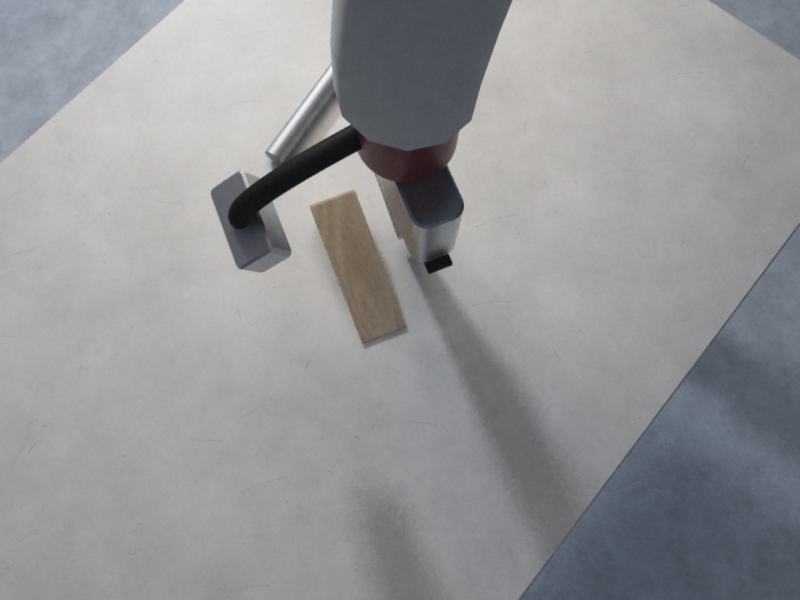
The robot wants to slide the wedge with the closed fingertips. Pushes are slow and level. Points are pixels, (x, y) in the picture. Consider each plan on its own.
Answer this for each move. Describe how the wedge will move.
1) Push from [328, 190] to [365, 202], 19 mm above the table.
It slides, and turns clockwise by about 20° (seen from above).
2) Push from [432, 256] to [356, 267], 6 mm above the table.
It slides, and turns clockwise by about 15° (seen from above).
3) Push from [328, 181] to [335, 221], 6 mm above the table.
It slides along with almost no turn.
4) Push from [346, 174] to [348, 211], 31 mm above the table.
It slides along with almost no turn.
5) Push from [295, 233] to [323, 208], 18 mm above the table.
It slides, and turns clockwise by about 20° (seen from above).
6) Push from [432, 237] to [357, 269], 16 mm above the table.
It slides, and turns clockwise by about 30° (seen from above).
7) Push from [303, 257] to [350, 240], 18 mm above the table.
It slides, and turns clockwise by about 10° (seen from above).
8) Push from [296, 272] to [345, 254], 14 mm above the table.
It slides along with almost no turn.
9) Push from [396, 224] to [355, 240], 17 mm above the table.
It slides, and turns counterclockwise by about 5° (seen from above).
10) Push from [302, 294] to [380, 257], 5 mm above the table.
It slides, and turns counterclockwise by about 30° (seen from above).
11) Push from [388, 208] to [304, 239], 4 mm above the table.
It slides, and turns counterclockwise by about 55° (seen from above).
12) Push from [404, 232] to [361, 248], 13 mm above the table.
It slides along with almost no turn.
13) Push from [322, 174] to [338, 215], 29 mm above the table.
It slides along with almost no turn.
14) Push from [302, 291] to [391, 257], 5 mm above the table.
It slides, and turns counterclockwise by about 40° (seen from above).
